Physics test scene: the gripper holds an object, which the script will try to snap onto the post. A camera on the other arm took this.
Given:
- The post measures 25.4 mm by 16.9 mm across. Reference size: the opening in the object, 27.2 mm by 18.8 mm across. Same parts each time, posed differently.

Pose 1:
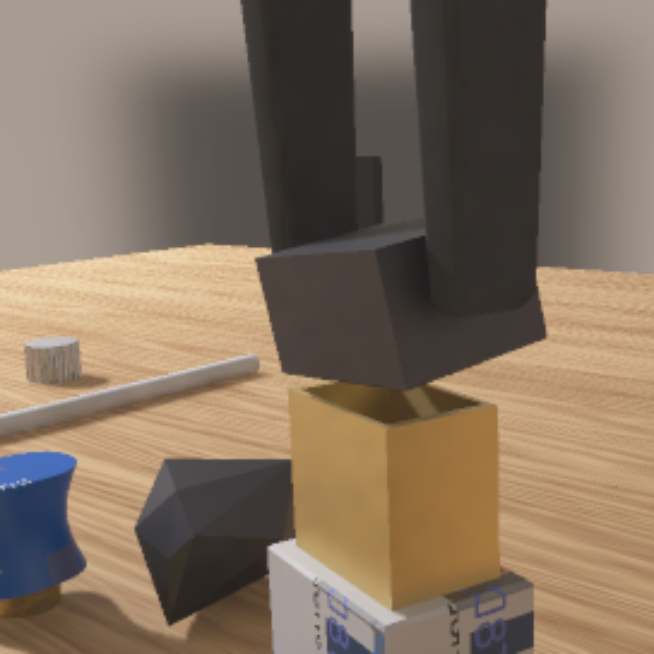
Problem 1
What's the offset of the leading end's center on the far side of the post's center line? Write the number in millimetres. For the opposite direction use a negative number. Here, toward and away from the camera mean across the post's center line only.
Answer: -2.0
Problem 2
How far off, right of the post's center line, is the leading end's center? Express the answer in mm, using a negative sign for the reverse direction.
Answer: 2.8
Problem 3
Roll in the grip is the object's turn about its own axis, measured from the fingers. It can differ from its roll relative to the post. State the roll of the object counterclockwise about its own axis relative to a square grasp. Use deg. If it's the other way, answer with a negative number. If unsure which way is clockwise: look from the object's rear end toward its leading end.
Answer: 0
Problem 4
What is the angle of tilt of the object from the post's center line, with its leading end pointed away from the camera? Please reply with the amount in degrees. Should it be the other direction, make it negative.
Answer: -1
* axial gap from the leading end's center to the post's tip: 5.6 mm

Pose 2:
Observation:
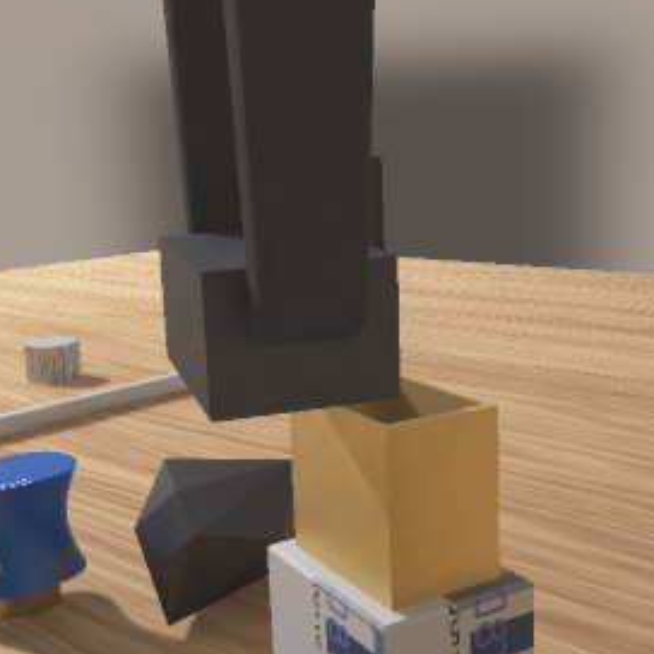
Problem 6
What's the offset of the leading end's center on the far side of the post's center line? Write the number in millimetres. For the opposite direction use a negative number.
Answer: -8.2
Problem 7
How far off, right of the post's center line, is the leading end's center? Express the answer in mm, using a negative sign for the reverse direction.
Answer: -14.4
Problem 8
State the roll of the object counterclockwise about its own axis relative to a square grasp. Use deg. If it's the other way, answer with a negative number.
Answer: 0
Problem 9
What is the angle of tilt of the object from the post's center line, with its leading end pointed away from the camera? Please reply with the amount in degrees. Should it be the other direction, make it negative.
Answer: 2
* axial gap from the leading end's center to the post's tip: 5.3 mm
